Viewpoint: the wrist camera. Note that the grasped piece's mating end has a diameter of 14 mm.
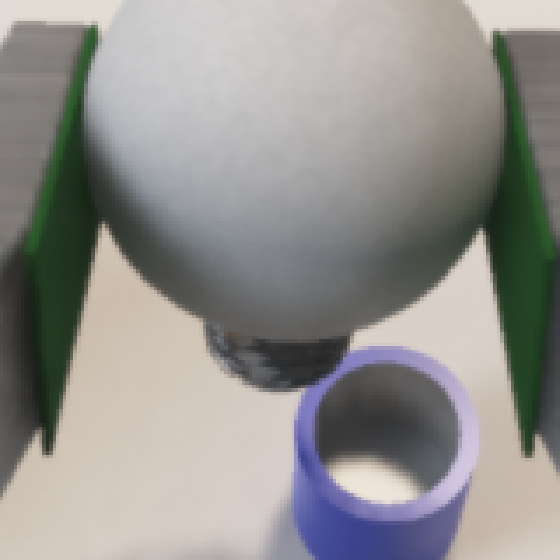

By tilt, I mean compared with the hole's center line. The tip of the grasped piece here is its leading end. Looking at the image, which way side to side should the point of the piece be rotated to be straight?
Right
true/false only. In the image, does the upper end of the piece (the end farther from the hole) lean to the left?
false
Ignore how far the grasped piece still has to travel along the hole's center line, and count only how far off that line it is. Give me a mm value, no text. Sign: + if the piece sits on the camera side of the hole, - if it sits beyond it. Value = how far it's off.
-1.4
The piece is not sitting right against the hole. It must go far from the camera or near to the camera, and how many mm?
Near to the camera, by 1.4 mm.
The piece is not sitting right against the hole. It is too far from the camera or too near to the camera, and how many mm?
Too far from the camera, by 1.4 mm.
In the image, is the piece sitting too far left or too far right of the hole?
Left
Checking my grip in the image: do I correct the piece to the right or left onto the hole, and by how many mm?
Right, 11.0 mm
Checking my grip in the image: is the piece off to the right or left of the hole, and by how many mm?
Left, 11.0 mm
